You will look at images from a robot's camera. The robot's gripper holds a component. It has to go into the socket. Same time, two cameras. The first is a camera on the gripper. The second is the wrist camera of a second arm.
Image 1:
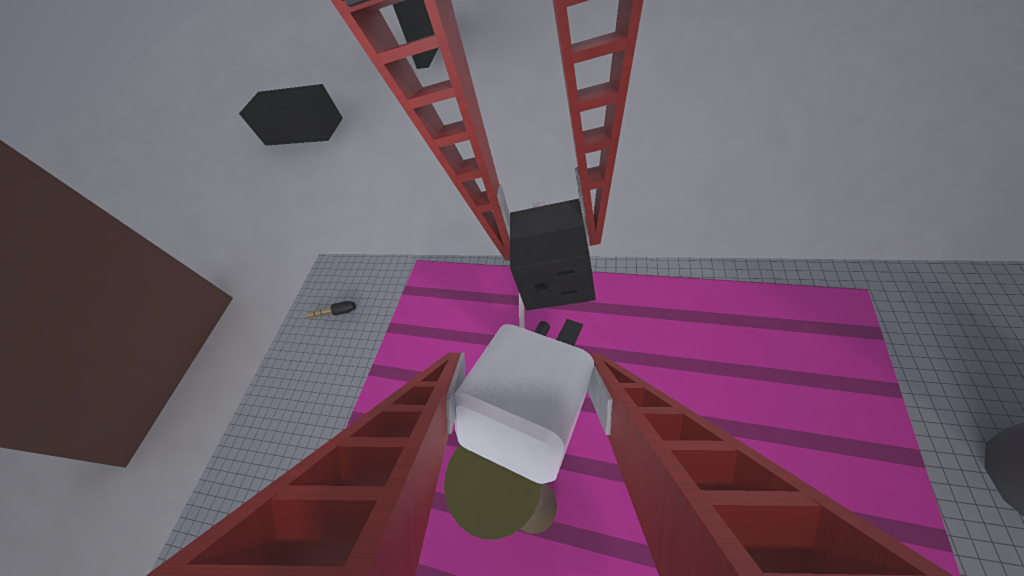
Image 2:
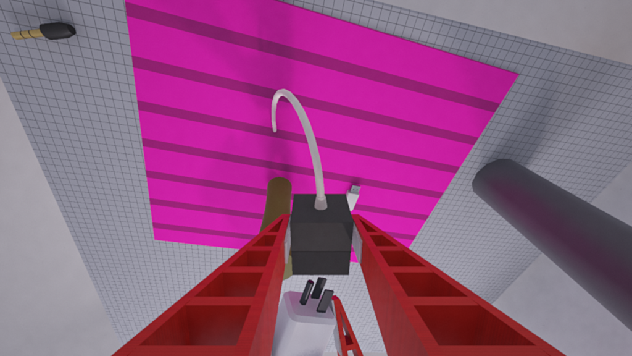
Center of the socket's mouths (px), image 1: [555, 285]
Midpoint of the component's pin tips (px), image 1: [559, 329]
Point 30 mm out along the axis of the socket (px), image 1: [561, 348]
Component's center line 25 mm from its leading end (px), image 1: [535, 377]
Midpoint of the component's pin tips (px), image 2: [319, 282]
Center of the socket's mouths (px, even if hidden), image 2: [319, 256]
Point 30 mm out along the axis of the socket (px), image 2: [319, 291]
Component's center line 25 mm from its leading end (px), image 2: [305, 316]
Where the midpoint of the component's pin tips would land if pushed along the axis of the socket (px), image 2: [319, 256]
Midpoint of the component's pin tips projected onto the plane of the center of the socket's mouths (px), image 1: [555, 285]
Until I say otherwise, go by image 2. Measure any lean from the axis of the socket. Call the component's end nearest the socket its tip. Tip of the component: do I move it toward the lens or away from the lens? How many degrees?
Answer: Toward the lens, 19°
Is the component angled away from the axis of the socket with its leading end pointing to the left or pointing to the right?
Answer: Right
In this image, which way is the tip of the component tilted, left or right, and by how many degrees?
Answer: Right, 20 degrees
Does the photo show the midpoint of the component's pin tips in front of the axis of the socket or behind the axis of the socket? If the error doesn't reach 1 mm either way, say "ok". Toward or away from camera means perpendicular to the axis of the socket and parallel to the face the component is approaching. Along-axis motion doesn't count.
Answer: ok
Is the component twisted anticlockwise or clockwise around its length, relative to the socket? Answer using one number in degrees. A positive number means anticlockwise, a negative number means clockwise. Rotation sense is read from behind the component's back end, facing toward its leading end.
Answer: -15
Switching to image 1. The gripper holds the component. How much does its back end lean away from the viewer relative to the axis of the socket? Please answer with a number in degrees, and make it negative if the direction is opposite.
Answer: -16
